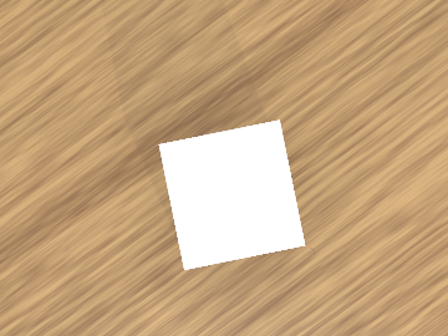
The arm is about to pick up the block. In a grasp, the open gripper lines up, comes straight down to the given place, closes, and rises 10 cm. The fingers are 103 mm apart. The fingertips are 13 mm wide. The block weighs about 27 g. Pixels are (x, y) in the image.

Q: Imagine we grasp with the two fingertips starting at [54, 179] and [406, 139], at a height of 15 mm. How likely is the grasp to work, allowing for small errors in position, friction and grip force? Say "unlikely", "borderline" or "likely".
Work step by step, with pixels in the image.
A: Way in: clear.
The fingers overlap it by 11 mm from their tips.
Width at the pads: 34 mm
Once gripped, the pads press on it head-on.
Weight: about 27 g
Center of mass: [230, 196], 12 mm horizontally from the middle of where it's gripped
The pads can hold that.
Answer: likely
